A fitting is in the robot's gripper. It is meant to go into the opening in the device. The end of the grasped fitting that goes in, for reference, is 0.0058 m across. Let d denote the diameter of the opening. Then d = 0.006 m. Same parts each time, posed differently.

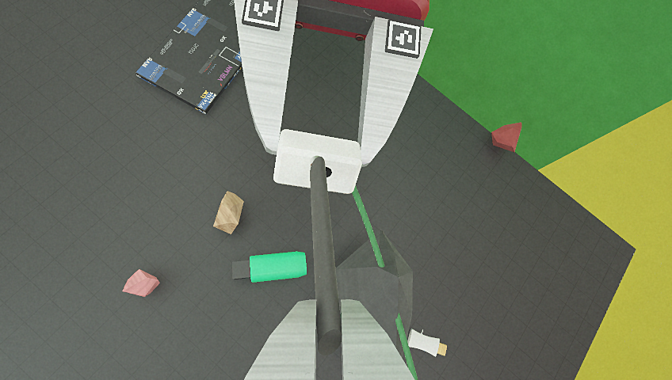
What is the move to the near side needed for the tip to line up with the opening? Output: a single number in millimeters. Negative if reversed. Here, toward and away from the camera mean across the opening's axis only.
-7.3
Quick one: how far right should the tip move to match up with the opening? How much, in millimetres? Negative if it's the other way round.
3.6
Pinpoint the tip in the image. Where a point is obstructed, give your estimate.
(316, 160)
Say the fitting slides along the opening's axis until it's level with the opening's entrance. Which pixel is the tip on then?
(316, 158)

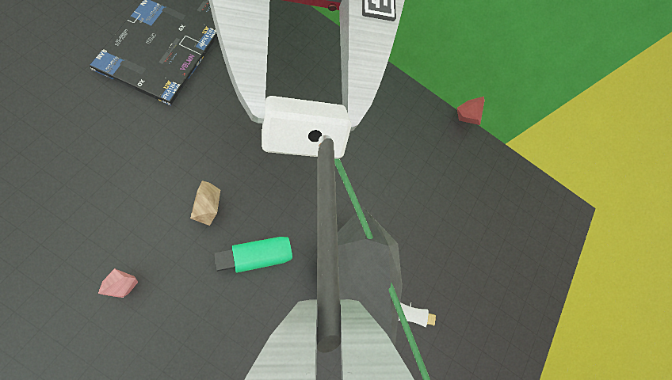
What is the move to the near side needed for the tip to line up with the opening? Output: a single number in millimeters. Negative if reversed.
-3.7
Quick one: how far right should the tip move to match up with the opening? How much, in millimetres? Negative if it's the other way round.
-3.9
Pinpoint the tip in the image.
(325, 140)
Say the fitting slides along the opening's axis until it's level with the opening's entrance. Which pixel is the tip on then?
(322, 126)

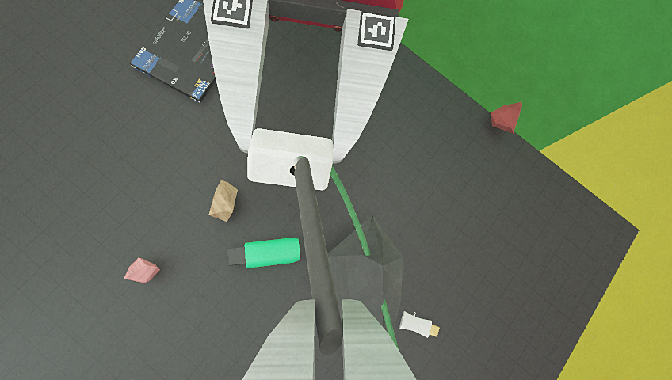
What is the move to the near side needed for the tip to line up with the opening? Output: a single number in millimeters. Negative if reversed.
-9.7
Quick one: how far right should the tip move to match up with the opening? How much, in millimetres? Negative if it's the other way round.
-1.3
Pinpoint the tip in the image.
(300, 161)
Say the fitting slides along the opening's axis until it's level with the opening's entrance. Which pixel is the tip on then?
(301, 154)

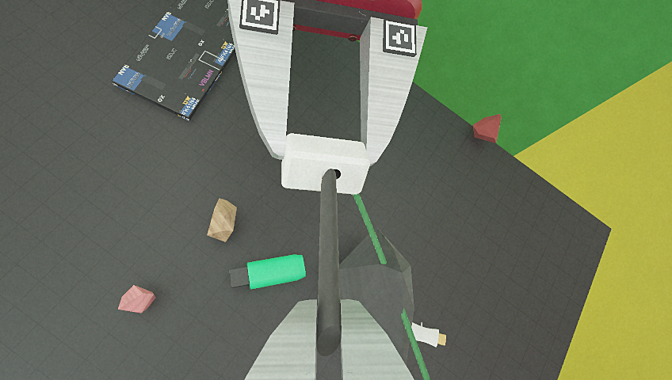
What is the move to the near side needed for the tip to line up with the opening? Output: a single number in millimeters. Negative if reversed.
-1.6
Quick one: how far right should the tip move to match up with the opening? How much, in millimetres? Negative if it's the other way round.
2.4
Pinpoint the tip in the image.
(328, 174)
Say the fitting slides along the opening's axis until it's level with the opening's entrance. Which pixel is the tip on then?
(328, 172)

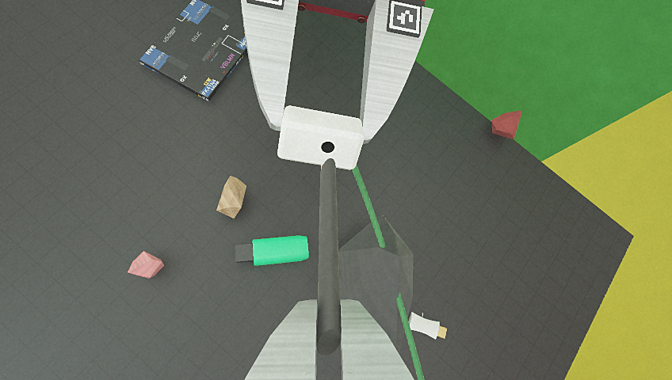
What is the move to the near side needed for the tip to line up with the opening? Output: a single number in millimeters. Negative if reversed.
0.0
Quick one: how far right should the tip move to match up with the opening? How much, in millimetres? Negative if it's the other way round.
0.0
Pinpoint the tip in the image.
(327, 162)
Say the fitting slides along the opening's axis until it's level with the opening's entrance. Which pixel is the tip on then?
(327, 147)

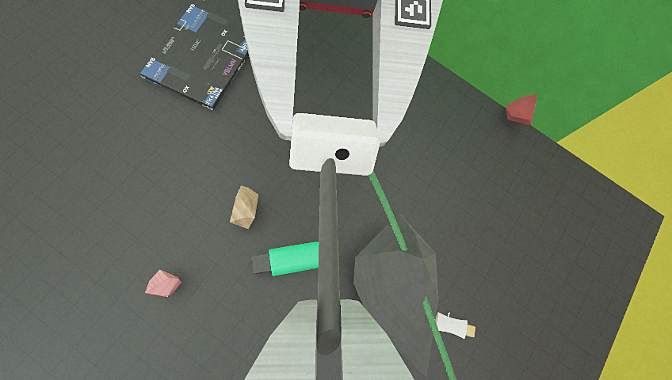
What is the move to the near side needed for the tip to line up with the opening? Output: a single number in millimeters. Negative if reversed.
2.8
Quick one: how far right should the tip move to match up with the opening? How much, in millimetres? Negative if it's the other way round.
6.4
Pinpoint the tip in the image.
(327, 162)
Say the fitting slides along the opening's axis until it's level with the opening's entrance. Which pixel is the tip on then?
(327, 160)

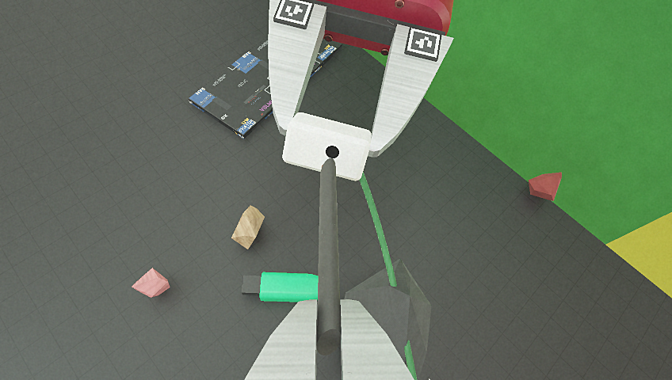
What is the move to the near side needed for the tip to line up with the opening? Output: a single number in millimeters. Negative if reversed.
2.2
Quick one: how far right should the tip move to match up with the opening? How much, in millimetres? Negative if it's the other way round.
0.2
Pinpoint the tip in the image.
(327, 162)
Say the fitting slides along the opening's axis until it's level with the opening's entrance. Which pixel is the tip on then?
(330, 156)

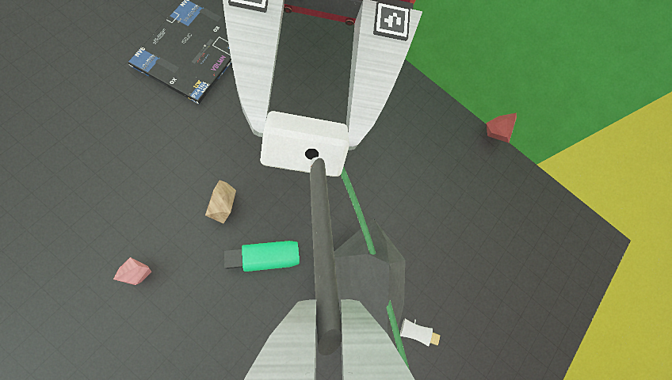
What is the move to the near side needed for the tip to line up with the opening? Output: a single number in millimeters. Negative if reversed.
0.0
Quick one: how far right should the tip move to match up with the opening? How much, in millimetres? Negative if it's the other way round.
-2.3
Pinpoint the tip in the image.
(316, 162)
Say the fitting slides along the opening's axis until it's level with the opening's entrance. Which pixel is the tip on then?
(317, 154)
